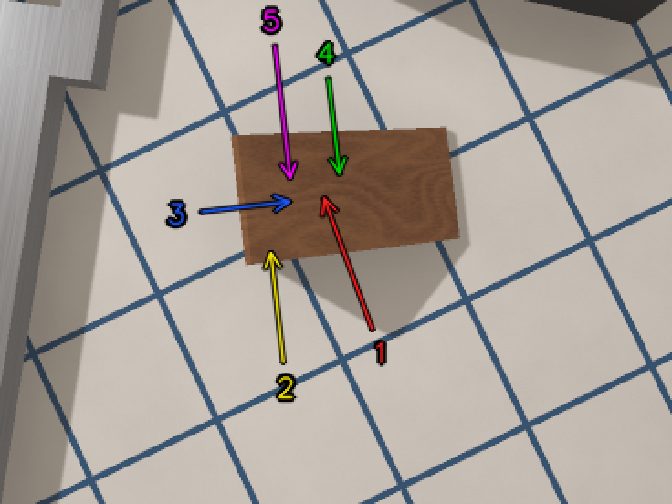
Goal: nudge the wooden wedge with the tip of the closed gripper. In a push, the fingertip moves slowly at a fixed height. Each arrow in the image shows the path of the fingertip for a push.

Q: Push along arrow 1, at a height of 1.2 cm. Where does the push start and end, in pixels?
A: From [372, 329] to [324, 198]

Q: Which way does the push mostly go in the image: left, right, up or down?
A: up

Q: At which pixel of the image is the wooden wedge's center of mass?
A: [323, 195]

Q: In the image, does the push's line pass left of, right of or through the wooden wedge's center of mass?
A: Through it

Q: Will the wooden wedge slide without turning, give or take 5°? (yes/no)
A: yes
